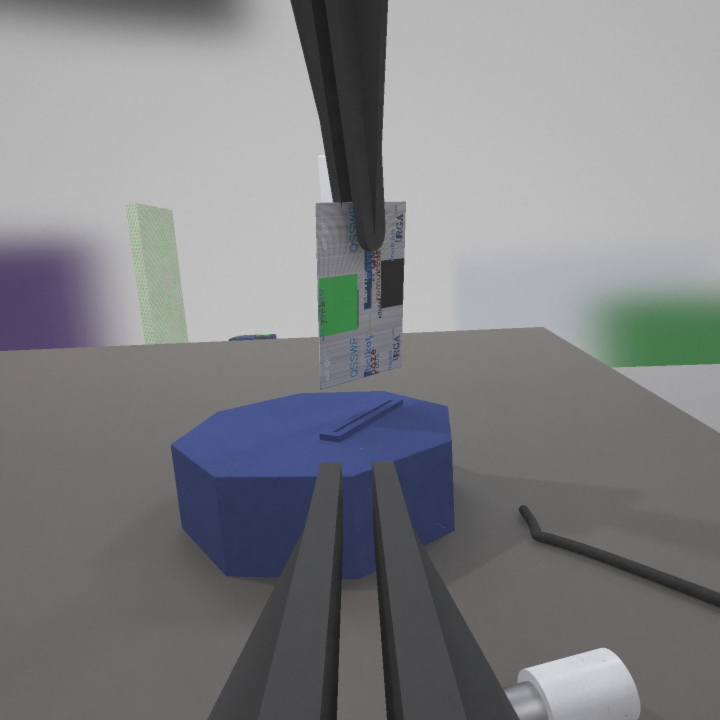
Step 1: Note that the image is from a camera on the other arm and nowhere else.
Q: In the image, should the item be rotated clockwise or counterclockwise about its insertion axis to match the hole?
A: counterclockwise
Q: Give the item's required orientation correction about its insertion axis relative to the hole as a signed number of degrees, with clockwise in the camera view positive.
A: -20°
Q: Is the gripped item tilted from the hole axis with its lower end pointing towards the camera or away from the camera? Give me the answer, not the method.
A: away
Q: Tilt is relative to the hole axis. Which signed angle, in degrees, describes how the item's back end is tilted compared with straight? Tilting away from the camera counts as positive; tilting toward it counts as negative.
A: -8°
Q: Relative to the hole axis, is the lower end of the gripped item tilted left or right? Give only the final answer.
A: left
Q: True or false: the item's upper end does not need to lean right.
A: true
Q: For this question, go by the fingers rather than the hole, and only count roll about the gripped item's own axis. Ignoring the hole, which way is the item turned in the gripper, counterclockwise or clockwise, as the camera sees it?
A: It's turned clockwise in the gripper.
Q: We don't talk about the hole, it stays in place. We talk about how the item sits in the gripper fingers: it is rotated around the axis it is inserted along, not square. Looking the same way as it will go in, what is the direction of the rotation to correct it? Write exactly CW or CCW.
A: CCW
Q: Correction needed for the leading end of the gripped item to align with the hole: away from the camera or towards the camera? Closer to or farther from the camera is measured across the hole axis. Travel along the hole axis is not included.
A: towards
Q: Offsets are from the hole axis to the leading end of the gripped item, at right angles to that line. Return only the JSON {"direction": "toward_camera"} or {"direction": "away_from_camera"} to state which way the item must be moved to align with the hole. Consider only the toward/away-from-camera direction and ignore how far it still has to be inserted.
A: {"direction": "toward_camera"}
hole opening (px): x=365, y=414
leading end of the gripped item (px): x=363, y=377
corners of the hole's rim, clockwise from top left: x=332, y=431, x=388, y=400, x=392, y=400, x=336, y=432
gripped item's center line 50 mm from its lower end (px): x=363, y=280
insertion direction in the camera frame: [0.06, 0.98, 0.18]
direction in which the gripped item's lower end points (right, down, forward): [0.00, 0.95, 0.31]
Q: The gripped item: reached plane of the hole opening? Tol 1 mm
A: no
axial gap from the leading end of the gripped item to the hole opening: 15 mm
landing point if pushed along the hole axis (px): x=364, y=405
